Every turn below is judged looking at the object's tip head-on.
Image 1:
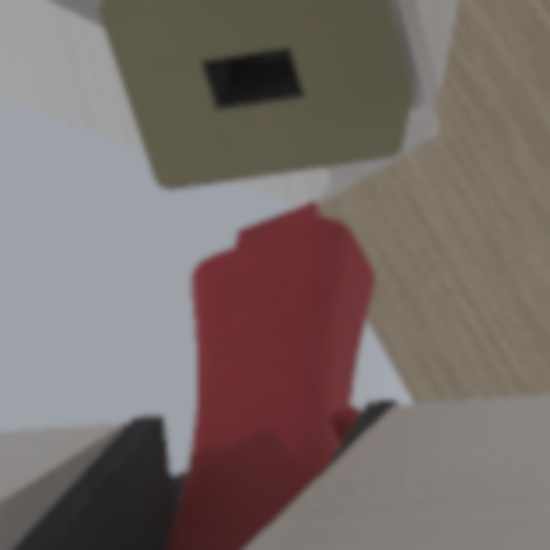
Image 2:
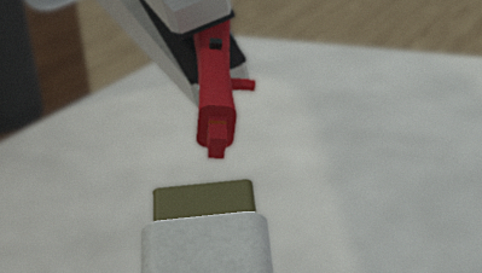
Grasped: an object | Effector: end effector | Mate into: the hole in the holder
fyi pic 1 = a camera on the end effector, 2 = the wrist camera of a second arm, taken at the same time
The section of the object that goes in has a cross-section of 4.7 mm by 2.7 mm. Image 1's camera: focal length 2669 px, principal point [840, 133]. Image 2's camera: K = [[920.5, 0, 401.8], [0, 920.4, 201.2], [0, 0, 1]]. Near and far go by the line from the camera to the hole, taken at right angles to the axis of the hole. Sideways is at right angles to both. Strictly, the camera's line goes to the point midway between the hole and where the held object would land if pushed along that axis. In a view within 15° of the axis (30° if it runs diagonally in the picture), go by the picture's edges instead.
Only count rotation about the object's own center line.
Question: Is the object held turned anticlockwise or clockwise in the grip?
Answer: clockwise
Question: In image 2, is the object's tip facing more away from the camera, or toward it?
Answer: toward
